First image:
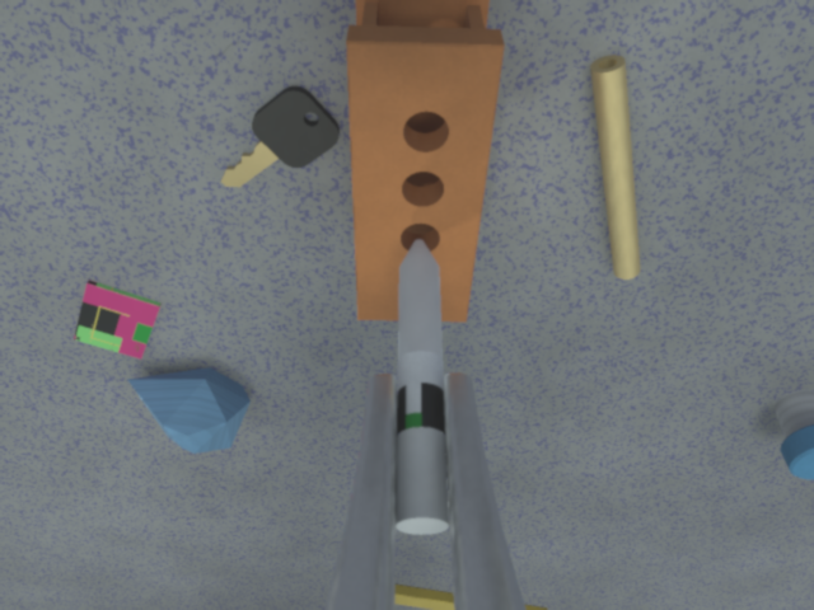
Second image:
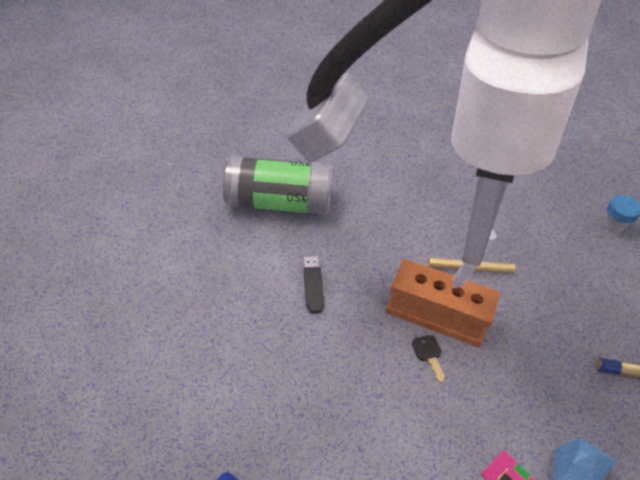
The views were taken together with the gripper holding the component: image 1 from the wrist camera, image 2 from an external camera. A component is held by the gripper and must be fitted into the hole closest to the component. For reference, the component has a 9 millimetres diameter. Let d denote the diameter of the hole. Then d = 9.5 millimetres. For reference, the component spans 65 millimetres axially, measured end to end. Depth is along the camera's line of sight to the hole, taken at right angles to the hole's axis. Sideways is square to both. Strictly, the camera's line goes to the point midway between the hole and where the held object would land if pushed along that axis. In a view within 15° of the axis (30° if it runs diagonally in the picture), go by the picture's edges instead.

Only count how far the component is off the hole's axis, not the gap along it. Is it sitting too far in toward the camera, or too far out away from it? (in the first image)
Too far in toward the camera
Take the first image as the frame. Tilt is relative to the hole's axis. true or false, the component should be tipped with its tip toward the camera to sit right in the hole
false
